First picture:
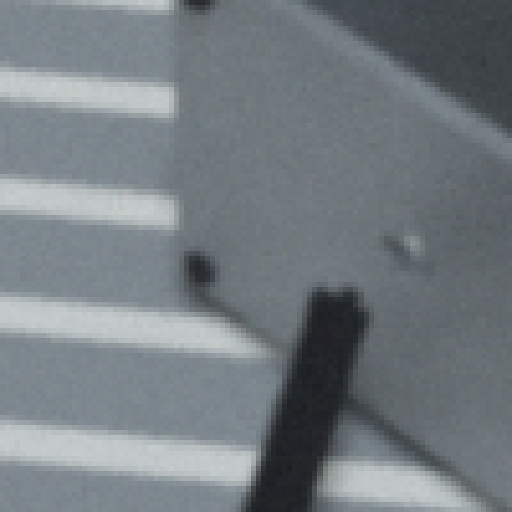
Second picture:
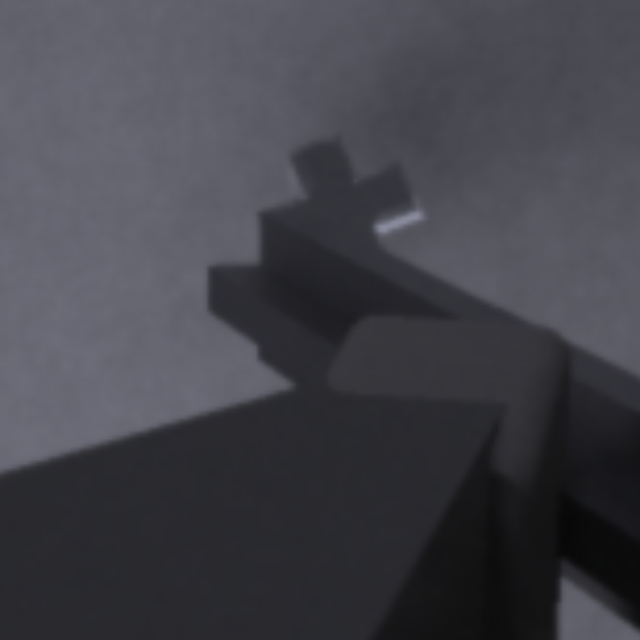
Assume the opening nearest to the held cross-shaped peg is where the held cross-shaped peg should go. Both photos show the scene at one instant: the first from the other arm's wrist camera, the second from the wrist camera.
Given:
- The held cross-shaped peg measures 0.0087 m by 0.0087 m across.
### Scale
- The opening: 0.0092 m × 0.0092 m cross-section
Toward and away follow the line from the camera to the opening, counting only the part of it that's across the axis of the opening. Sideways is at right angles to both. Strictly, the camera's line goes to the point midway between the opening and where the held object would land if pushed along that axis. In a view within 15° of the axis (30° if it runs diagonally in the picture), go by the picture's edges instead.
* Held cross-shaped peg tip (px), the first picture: (340, 302)
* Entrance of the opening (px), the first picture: (405, 258)
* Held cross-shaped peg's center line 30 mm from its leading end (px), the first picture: (286, 474)
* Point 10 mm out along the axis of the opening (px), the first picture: (359, 298)
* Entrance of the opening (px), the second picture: (339, 215)
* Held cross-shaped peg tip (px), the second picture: (280, 284)
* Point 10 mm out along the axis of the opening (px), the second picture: (310, 266)
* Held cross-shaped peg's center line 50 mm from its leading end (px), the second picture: (588, 470)
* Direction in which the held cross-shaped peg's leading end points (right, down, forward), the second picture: [-0.44, -0.06, 0.89]
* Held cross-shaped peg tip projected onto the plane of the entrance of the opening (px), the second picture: (318, 220)
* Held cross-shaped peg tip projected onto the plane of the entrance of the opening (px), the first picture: (398, 253)

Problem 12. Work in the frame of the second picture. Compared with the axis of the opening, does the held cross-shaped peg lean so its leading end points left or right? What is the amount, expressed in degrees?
Left, 18 degrees

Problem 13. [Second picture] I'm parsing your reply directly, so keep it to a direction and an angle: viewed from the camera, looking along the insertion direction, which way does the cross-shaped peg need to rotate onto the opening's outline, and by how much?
counterclockwise 24°

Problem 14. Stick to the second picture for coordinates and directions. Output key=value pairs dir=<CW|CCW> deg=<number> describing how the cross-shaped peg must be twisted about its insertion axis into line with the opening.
dir=CCW deg=24

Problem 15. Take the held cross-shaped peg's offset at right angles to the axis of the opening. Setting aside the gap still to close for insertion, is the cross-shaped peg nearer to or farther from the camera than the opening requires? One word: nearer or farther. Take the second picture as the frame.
farther

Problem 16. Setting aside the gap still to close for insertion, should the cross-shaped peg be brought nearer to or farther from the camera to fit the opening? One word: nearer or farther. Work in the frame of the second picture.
nearer

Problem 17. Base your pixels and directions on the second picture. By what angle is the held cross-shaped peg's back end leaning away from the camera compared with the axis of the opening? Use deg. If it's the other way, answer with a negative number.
-21

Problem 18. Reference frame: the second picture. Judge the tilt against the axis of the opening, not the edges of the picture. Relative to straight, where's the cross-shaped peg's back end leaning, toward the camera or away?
It's leaning toward the camera.

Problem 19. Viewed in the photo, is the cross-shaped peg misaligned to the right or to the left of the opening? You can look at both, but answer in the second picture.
Left

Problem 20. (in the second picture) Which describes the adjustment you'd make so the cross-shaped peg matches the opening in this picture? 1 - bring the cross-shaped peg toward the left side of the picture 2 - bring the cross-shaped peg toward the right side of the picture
2

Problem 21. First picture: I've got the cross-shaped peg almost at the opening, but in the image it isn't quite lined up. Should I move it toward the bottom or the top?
bottom

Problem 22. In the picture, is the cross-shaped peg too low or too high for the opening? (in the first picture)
It's too high in the picture.
